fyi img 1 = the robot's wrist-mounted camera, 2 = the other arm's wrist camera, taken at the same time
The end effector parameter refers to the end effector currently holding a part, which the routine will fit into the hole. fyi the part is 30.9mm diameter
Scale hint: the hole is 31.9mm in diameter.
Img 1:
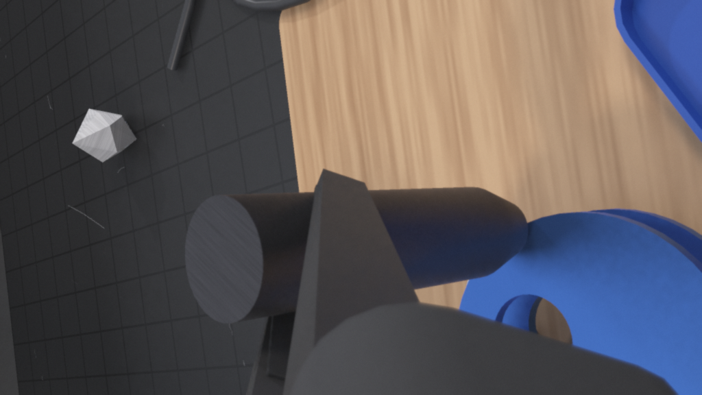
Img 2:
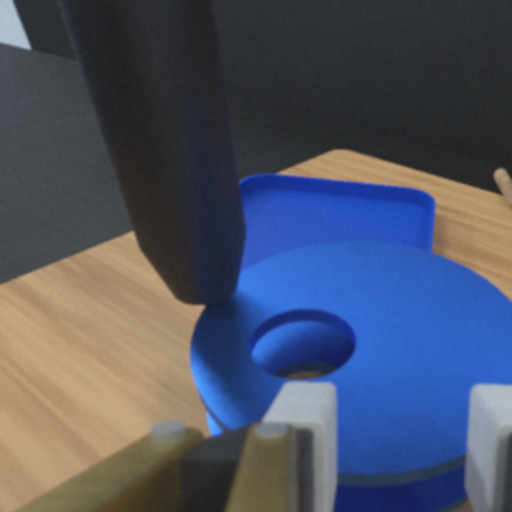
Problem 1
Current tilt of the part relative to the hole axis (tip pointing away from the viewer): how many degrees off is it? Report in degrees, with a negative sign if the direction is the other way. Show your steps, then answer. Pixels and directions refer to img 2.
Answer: If it were straight, the part would be seen about 56° from end-on
It's seen about 57° from end-on
Its back end leans 57 - 56 = 1° away from the viewer, so its tip points toward the viewer
=> -1
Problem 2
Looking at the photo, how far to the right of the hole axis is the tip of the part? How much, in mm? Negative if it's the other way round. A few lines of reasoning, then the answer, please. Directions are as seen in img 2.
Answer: Tip at (205, 286), hole at (303, 341)
Gap along the axis ≈ 3.9 mm
Pushed straight in, it lands at (208, 296)
Its miss has a component of 86.3 px to the left
Scale that way ≈ 3.26 px/mm
Offset = 86.3 / 3.26 = 26.5 mm
=> -26.5
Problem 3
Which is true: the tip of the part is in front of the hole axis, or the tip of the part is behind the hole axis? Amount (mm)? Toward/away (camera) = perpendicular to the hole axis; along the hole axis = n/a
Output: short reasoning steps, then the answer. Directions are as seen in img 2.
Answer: Img 2: tip at (205, 286), hole at (303, 341)
Img 1: tip at (502, 229), hole at (531, 339)
Let g be the gap along the axis, d the offset away from img 2's camera, and s the offset to the right in img 2
s ≈ -26.5 mm
In img 2 it looks 20.2 mm out along the axis: 0.74 g + 0.66 d + 0.09 s = 20.2
In img 1 it looks -3.4 mm out along the axis: 0.55 g - 0.65 d - 0.53 s = -3.4
Solving: g = 3.8 mm, d = 30.0 mm
=> 30.0 mm behind
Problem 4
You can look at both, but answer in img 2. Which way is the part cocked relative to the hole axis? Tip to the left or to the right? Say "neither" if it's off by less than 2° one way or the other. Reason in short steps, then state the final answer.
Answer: Tip at (205, 286)
50 mm back along its center line: (168, 125)
If it were straight, that would be at (166, 125)
The difference has a component of 1.3 px to the right
At about 4.2 px/mm, that's 1.3 / 4.2 = 0.3 mm
Its back end leans asin(0.3 / 50) = 0° that way
=> neither
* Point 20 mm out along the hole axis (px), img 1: (499, 349)
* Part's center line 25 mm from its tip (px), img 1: (461, 233)
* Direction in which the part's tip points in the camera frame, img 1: [0.69, -0.03, 0.72]
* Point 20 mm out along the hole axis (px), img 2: (299, 286)
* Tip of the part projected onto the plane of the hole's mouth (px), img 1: (508, 228)
